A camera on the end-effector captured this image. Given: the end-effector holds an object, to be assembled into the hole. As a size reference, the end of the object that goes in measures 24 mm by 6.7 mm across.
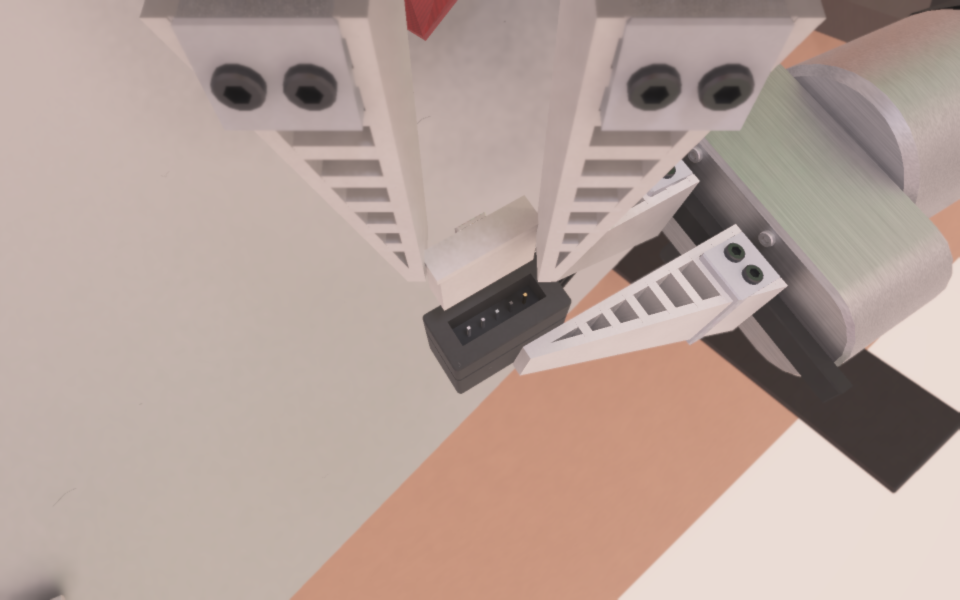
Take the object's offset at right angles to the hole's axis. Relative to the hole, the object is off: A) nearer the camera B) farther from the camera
B

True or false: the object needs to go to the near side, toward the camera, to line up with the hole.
True

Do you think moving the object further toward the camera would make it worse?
No

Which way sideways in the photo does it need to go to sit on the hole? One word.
right

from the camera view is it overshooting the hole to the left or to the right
to the left

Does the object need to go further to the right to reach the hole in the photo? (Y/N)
Y

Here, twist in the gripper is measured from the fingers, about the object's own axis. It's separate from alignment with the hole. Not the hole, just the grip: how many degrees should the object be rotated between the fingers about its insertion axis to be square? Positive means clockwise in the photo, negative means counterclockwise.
31.9°
